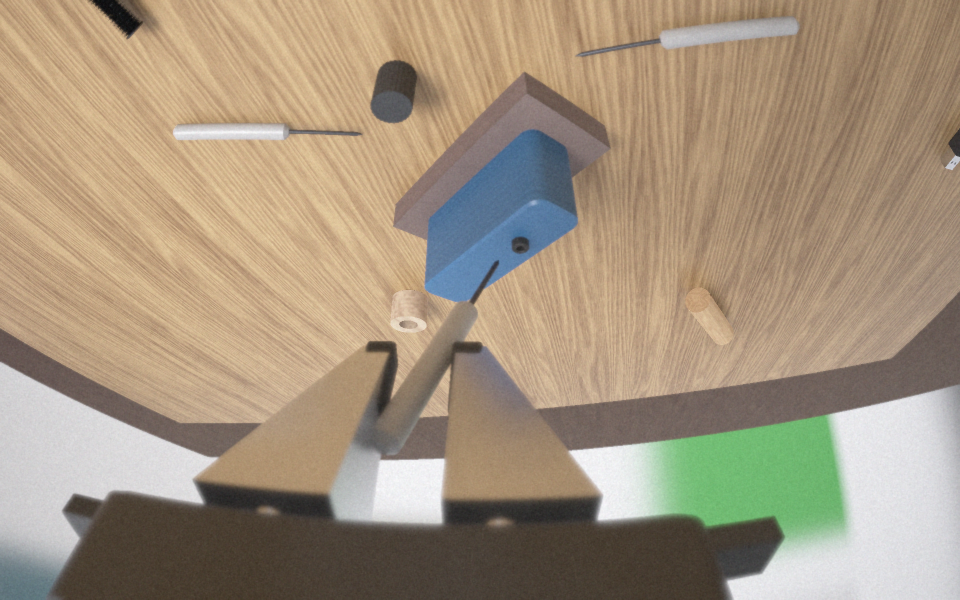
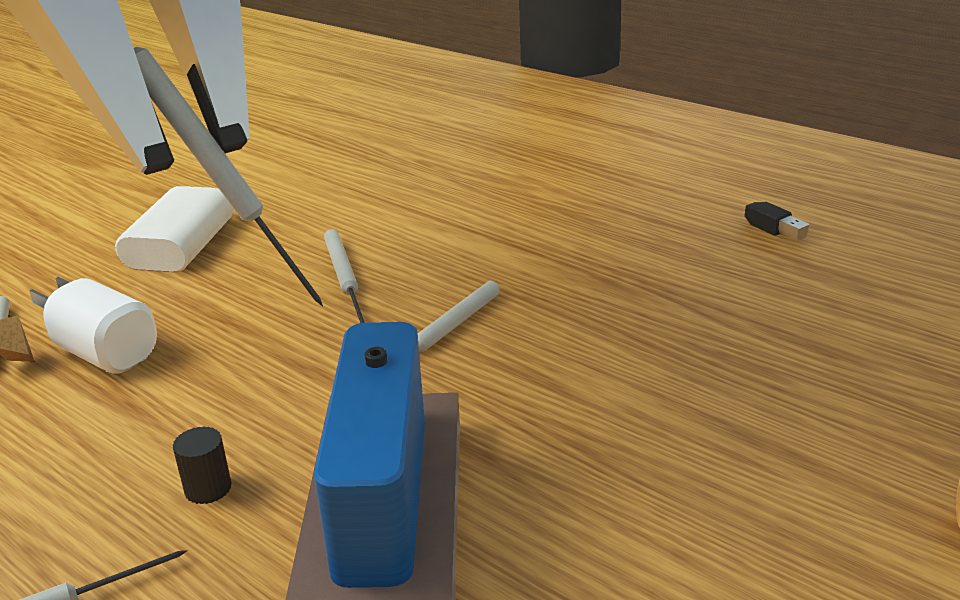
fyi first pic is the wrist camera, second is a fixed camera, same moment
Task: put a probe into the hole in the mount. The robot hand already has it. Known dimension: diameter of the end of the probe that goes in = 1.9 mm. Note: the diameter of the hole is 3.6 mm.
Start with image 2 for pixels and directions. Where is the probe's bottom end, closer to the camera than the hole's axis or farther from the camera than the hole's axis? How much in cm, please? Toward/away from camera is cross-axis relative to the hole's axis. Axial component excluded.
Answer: Farther, 0.80 cm
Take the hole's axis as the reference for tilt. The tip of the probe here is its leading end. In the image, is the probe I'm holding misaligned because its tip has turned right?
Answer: Yes
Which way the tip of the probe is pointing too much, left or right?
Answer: It points too much to the right.
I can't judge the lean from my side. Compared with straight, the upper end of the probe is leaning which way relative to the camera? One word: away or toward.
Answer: away
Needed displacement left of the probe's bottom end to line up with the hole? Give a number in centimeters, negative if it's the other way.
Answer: -1.44
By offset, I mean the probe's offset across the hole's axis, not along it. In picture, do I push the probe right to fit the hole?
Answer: Yes
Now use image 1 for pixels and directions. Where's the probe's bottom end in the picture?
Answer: (498, 260)
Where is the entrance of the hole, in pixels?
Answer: (520, 249)
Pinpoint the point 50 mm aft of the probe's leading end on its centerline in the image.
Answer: (448, 339)
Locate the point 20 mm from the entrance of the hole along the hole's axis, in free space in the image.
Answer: (523, 293)
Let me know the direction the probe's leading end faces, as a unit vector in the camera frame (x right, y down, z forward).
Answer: [0.31, -0.50, 0.81]
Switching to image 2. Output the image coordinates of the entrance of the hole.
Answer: (375, 352)
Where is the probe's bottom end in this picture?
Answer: (322, 306)
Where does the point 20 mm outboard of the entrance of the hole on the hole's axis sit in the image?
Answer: (369, 297)
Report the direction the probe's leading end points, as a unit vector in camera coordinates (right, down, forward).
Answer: [0.55, 0.79, 0.25]
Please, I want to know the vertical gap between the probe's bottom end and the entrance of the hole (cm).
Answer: 1.41 cm
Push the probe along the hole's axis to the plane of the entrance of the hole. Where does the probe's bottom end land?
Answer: (328, 344)
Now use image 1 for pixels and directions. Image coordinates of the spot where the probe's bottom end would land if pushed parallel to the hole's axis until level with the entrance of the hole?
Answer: (497, 228)
